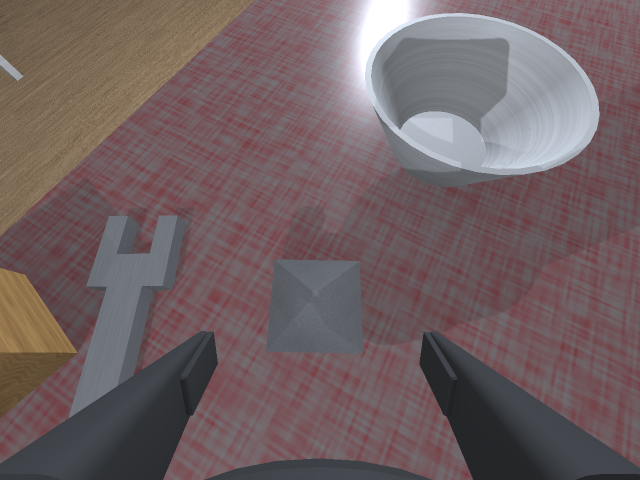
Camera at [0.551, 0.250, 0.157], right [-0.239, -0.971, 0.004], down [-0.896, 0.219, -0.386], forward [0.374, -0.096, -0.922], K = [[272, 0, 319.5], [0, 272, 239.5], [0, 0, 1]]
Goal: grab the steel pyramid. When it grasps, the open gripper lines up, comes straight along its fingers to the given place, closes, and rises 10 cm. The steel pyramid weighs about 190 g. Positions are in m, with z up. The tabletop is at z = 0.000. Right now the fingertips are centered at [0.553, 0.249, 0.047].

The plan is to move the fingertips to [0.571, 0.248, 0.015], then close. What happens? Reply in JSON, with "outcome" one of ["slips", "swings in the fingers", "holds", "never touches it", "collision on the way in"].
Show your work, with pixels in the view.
Open fingertips: [237, 311] and [388, 311]
Their height above the table: 0.015 m
Way in: clear.
The fingers overlap it by 0.005 m from their tips.
They meet a corner or a slope.
That's too steep for friction to hold.
Answer: {"outcome": "slips"}

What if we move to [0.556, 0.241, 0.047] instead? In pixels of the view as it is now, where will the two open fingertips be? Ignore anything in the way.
[238, 334] and [439, 335]

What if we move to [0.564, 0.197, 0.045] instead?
[342, 288] and [527, 288]

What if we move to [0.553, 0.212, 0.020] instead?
[314, 328] and [474, 328]
